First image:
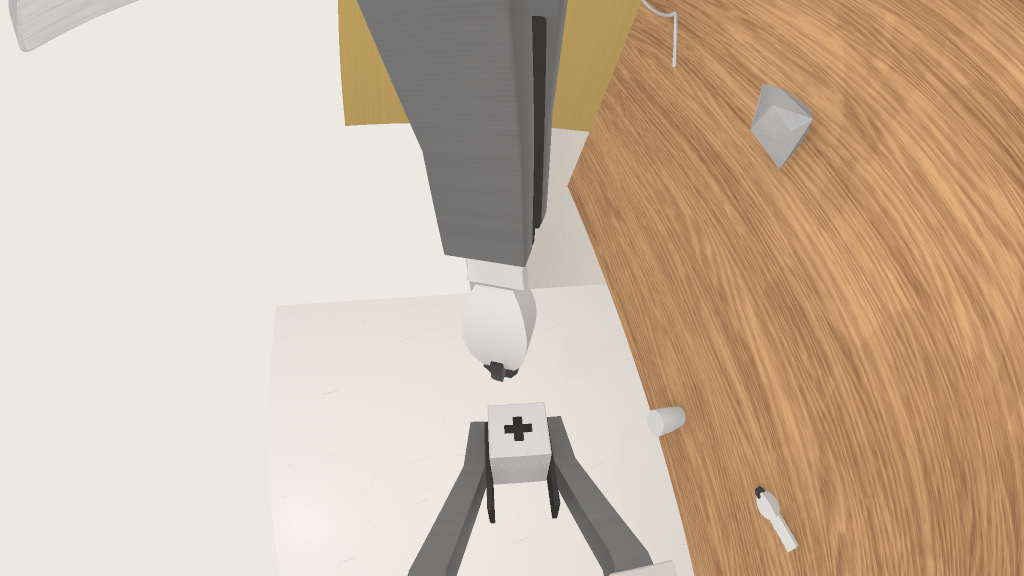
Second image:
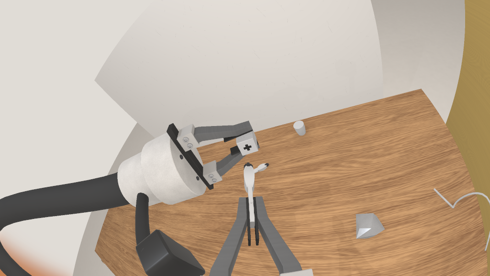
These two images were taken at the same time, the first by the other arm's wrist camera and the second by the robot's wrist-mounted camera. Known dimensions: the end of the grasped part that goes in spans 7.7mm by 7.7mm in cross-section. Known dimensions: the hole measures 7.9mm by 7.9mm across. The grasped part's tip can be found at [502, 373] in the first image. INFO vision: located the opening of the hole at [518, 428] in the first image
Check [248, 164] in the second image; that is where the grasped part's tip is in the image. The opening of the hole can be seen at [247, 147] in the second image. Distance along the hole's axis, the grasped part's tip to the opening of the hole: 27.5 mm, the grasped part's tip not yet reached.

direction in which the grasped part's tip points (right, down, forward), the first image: [0.01, 0.74, 0.67]

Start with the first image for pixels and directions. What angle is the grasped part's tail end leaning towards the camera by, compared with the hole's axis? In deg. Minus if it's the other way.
0
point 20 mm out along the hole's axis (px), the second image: [248, 161]

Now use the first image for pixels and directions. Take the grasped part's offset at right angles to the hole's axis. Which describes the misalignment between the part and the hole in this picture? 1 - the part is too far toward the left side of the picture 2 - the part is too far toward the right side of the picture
1

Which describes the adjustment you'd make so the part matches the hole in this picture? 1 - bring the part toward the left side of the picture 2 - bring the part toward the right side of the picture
2
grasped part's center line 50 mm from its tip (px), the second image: [251, 215]
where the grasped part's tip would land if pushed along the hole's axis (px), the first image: [505, 428]

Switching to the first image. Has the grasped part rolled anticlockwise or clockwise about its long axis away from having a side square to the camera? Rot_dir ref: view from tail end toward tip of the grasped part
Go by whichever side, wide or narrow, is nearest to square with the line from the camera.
clockwise

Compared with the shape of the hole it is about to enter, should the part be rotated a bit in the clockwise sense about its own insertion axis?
No

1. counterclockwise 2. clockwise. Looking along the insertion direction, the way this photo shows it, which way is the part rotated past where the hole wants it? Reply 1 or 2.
2
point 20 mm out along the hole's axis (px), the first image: [518, 391]
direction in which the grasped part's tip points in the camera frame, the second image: [-0.04, -0.58, 0.82]
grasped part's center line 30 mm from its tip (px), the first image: [497, 270]
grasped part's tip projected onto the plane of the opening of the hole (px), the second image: [246, 144]

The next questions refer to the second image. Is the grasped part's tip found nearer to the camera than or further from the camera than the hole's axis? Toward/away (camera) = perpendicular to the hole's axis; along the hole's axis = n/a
nearer

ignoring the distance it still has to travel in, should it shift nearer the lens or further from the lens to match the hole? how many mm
further from the lens, 4 mm
